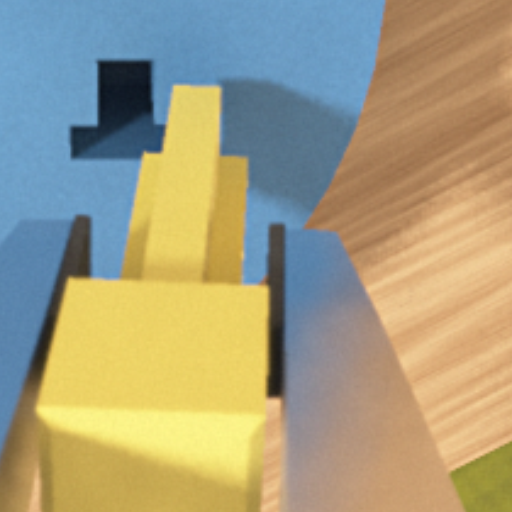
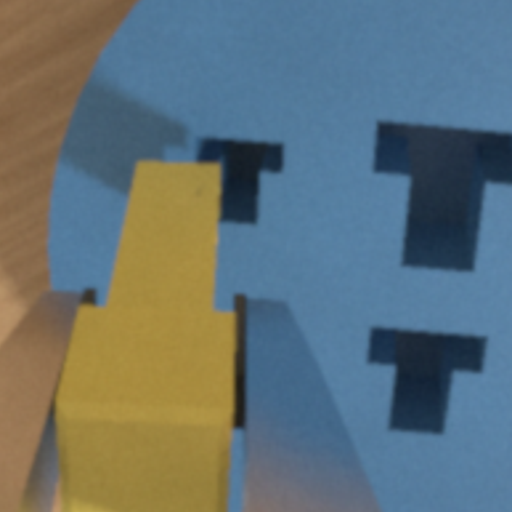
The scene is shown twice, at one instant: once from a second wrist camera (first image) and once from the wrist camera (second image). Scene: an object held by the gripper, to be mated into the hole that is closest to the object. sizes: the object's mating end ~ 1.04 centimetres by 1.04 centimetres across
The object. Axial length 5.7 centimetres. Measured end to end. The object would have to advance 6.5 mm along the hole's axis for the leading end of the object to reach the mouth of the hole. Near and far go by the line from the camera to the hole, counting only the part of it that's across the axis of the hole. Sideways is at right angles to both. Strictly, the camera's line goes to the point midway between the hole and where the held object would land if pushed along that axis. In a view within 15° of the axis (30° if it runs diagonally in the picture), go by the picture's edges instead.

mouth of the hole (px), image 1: (126, 110)
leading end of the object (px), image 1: (196, 134)
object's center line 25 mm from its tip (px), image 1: (180, 263)
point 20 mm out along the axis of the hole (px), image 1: (130, 214)
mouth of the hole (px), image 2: (237, 182)
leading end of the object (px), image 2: (178, 200)
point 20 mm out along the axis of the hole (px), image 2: (217, 241)
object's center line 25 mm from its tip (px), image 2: (165, 297)
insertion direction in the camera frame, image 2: [0.12, -0.39, 0.91]
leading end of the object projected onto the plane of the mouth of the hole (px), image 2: (186, 183)
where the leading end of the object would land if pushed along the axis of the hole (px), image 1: (192, 103)
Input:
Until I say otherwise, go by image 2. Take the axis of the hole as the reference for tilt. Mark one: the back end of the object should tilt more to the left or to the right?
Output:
left
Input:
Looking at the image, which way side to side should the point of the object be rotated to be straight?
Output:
Right
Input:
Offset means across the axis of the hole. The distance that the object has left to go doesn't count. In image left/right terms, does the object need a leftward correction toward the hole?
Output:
No
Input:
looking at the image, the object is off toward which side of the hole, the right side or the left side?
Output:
the left side
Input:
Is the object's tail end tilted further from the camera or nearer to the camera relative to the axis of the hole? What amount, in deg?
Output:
further, 1°
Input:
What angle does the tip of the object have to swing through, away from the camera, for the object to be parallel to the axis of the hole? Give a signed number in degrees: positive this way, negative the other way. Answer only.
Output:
1
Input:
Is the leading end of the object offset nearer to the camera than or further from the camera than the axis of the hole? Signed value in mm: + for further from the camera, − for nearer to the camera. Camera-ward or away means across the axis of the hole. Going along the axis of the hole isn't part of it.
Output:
2.9
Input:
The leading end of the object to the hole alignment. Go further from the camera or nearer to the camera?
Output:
nearer
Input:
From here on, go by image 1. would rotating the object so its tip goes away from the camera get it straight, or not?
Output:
no
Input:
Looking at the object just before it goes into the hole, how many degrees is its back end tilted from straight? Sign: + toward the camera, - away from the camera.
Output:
+4°
